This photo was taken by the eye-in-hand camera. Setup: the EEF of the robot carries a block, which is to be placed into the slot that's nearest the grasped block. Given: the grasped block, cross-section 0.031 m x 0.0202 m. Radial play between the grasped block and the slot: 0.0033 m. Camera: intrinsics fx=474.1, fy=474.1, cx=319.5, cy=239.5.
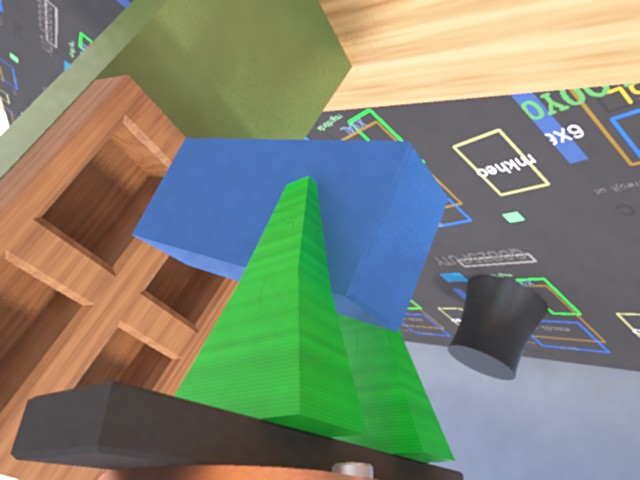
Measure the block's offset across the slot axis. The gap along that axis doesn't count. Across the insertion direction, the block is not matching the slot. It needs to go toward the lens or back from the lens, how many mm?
Toward the lens, 6 mm.
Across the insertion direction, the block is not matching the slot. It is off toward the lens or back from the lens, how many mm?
Back from the lens, 6 mm.
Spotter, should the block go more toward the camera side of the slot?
Yes
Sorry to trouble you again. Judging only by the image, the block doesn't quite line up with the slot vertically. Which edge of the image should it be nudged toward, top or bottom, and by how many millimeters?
Bottom, 2 mm
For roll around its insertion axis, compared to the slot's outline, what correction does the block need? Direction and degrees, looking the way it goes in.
Clockwise 9°
